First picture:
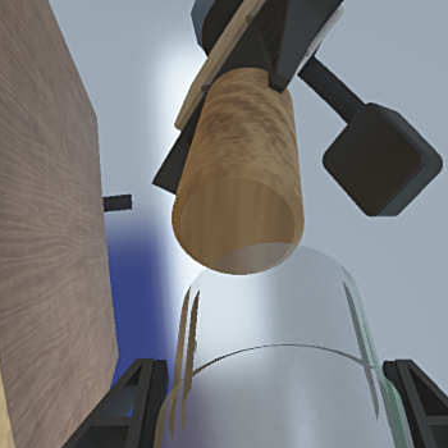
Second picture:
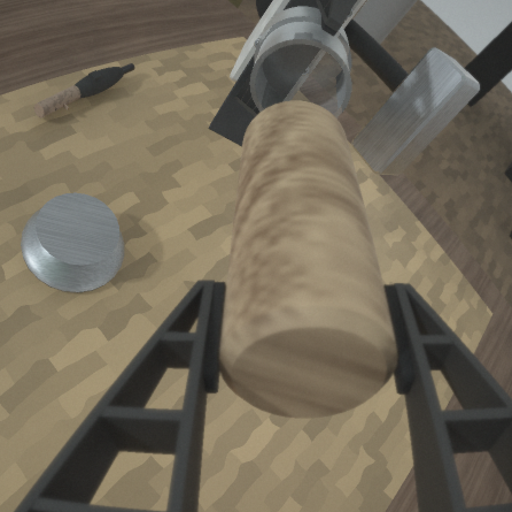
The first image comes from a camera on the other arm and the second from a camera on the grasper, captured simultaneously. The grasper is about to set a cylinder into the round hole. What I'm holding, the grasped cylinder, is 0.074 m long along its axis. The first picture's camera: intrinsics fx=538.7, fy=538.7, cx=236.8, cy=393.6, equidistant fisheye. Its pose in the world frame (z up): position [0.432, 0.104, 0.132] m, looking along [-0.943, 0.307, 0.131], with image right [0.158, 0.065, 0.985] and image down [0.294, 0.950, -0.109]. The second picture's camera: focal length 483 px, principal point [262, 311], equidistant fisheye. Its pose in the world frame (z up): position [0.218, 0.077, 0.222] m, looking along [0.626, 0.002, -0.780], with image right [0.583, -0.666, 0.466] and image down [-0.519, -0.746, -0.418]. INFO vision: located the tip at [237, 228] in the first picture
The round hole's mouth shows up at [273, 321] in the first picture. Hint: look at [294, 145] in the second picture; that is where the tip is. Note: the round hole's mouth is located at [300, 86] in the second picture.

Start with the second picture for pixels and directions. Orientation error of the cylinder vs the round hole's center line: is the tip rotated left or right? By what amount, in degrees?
Left, 4.3°
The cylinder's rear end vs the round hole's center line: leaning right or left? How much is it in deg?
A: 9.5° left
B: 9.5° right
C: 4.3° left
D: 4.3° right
D
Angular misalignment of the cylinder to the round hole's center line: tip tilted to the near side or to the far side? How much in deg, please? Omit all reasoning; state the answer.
Far side, 1.0°
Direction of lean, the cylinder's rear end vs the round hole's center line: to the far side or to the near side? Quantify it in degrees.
Near side, 1.0°
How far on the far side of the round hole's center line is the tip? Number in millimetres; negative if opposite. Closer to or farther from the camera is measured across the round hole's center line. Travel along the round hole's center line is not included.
+6.8
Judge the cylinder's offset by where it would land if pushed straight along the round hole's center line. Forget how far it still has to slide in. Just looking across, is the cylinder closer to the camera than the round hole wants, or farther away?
farther away
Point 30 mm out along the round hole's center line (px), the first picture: [265, 232]
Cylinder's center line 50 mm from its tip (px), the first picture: [246, 134]
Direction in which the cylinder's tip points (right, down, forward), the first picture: [-0.05, 0.77, -0.64]
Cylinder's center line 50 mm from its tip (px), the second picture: [303, 270]
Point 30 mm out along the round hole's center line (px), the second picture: [297, 128]
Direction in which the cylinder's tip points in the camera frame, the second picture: [0.02, -0.73, 0.68]
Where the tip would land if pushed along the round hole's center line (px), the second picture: [298, 106]
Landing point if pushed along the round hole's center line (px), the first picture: [236, 306]
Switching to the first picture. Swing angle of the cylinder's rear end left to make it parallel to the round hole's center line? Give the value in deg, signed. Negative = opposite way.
+3.1
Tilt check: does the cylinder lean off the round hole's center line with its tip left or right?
Left
